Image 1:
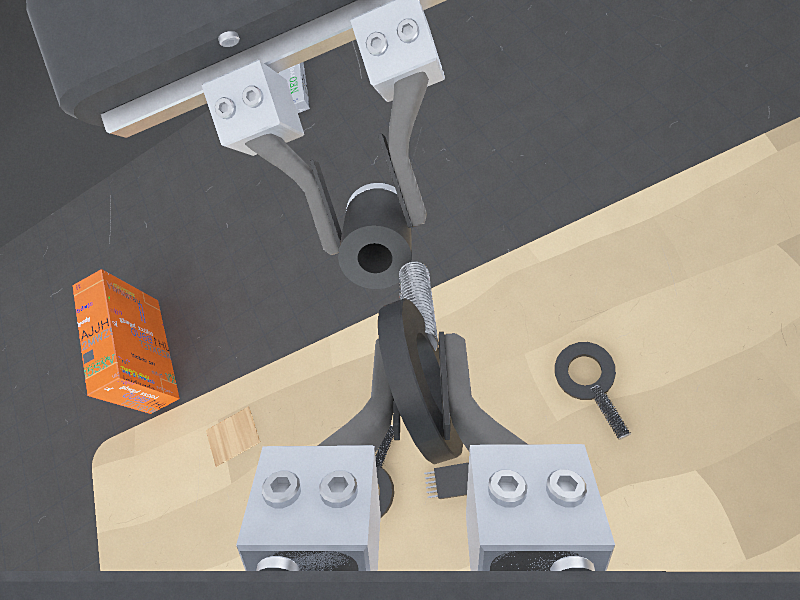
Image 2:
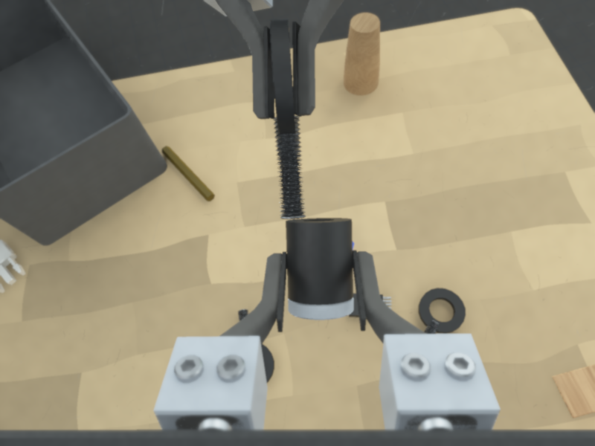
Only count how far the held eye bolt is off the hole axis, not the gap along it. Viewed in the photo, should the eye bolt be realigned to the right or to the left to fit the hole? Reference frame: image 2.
Right
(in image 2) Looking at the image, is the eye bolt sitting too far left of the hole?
Yes
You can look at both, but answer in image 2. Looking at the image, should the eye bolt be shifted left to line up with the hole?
No
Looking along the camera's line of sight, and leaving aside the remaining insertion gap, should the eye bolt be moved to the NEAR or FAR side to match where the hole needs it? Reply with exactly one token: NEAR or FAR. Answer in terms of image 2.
NEAR
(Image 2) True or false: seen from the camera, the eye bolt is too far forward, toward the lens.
False
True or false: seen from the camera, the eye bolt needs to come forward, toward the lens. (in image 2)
True
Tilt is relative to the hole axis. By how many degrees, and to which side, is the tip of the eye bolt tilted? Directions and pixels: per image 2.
2.1° to the right
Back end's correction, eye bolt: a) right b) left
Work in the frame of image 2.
a
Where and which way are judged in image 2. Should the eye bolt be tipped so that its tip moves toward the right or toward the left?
Its tip should move toward the left.
